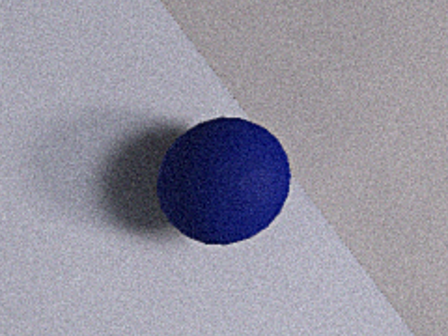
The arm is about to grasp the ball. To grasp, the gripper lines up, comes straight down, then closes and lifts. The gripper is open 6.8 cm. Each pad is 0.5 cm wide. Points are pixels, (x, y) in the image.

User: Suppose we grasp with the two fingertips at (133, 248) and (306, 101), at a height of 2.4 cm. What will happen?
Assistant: It's held firmly, and lifts cleanly.
